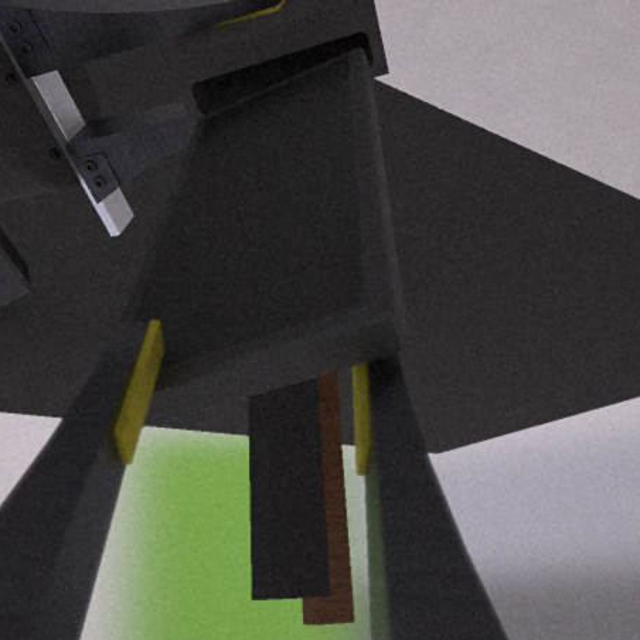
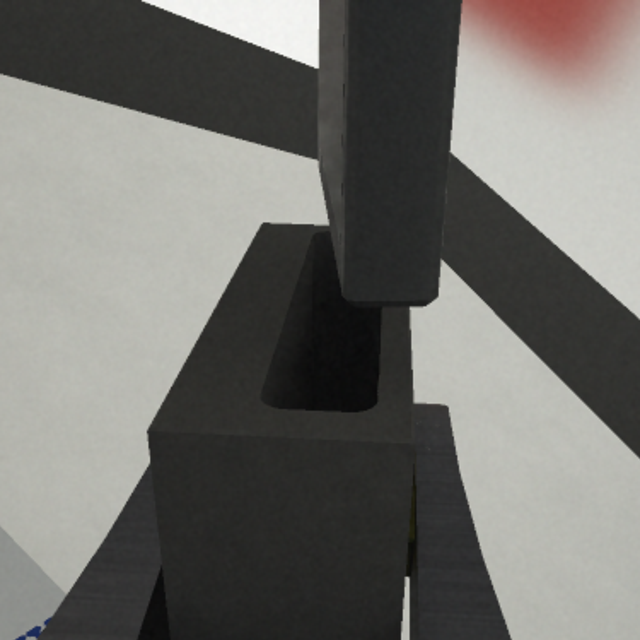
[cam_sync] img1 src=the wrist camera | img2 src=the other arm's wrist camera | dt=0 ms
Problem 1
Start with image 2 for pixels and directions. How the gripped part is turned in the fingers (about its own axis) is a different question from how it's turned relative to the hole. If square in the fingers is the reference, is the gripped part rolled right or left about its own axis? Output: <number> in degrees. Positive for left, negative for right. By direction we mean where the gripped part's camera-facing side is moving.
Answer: -26
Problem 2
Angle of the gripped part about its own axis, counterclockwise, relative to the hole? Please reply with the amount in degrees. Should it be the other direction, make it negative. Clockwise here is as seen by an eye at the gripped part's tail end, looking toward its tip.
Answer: +7
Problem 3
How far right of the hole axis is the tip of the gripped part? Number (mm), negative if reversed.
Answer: +3.3
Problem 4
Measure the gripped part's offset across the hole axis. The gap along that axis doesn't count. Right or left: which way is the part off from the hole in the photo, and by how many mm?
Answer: Right, 3.3 mm
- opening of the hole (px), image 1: x=280, y=75
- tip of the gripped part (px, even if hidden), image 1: x=281, y=96
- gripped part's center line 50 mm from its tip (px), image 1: x=271, y=161
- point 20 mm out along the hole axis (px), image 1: x=277, y=97
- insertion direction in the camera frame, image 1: [0.04, -0.65, 0.76]
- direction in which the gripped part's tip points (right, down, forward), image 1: [0.04, -0.65, 0.76]
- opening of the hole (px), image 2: x=337, y=298
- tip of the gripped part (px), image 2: x=363, y=222
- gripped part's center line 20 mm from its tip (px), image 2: x=368, y=60
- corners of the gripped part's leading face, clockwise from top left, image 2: x=324, y=172, x=369, y=172, x=427, y=306, x=353, y=307
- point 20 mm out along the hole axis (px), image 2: x=340, y=150
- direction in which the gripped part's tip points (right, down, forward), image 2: [-0.02, 0.88, 0.48]
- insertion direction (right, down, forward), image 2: [-0.03, 0.88, 0.47]
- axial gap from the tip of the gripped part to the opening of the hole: 10.8 mm
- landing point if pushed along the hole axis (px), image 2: x=360, y=298
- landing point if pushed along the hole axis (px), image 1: x=283, y=84
